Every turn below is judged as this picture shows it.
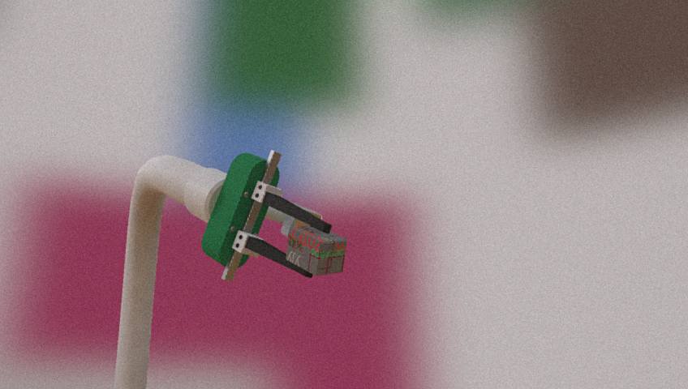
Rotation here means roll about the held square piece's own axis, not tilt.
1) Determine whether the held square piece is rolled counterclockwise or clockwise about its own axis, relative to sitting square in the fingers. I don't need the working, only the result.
Counterclockwise

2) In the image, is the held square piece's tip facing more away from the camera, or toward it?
Toward
